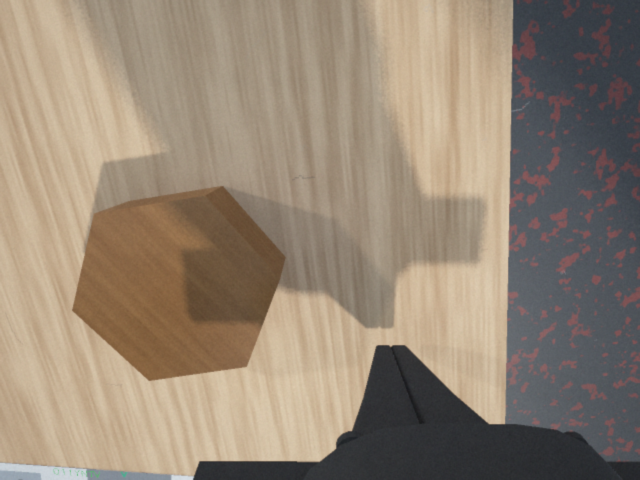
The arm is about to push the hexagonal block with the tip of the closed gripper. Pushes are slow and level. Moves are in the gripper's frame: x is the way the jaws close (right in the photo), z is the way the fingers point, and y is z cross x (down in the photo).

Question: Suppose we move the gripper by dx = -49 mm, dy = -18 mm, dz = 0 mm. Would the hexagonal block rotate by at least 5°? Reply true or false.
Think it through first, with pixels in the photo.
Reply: The push goes from (390, 349) to (225, 293).
In the photo, it goes mostly left.
The center of mass is at (186, 281).
The push's line passes through the center of mass.
Pushing left, through the center of mass, slides it with almost no turn.
Answer: false

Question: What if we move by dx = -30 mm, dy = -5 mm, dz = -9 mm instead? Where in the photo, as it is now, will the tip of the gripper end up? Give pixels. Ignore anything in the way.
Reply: (291, 351)

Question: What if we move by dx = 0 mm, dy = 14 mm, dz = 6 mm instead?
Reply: (384, 375)

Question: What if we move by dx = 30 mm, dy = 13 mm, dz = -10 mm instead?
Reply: (497, 411)

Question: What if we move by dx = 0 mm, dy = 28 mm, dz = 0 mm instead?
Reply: (385, 425)

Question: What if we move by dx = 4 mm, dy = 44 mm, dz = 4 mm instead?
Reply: (392, 454)

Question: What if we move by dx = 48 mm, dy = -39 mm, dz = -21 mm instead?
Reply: (633, 246)

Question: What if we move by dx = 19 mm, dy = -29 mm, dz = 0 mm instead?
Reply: (462, 259)
